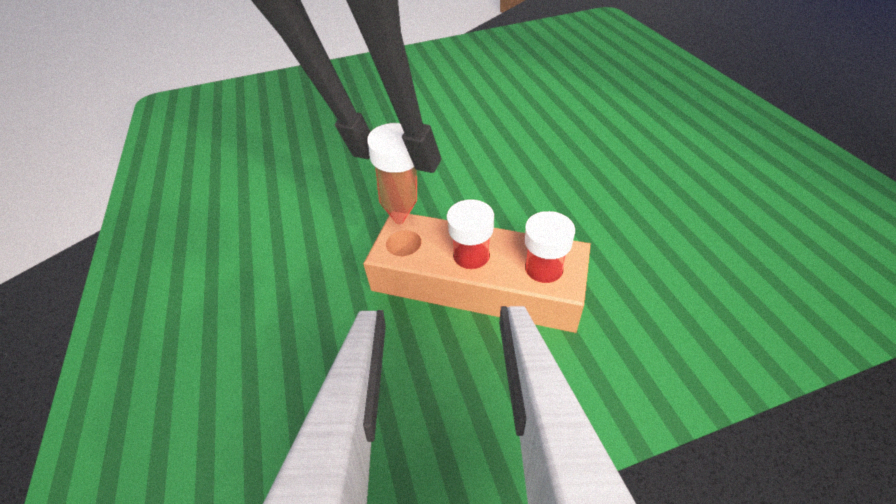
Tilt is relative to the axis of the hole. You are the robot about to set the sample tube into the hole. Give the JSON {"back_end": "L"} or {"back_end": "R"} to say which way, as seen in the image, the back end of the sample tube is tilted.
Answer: {"back_end": "R"}

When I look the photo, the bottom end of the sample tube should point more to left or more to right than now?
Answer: right

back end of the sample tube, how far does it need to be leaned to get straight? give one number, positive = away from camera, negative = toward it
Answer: +4.0°

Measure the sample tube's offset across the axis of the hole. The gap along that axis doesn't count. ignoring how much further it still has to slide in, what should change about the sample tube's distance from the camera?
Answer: make it farther
